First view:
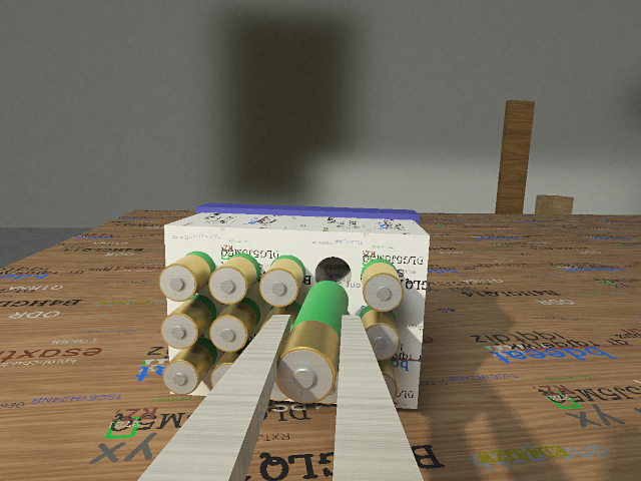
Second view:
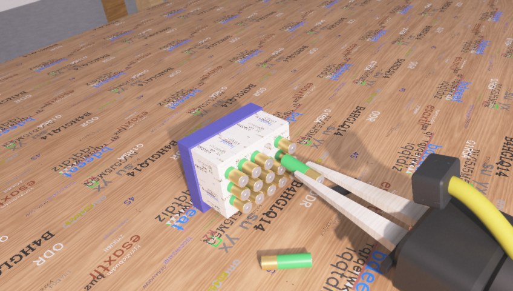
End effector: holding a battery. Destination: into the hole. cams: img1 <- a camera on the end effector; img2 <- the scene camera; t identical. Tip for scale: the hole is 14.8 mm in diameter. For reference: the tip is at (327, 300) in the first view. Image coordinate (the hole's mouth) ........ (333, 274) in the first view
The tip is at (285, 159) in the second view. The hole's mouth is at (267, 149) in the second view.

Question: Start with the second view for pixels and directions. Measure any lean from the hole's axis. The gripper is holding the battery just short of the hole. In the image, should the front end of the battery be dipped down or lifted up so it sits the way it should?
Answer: down
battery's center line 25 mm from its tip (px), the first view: (318, 331)
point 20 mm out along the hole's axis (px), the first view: (330, 288)
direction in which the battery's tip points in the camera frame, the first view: [0.12, -0.21, 0.97]
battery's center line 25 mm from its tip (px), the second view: (301, 170)
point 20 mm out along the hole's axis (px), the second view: (279, 155)
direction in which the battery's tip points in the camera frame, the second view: [-0.66, -0.42, 0.62]
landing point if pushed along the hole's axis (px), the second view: (266, 150)
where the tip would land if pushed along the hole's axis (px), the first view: (331, 278)
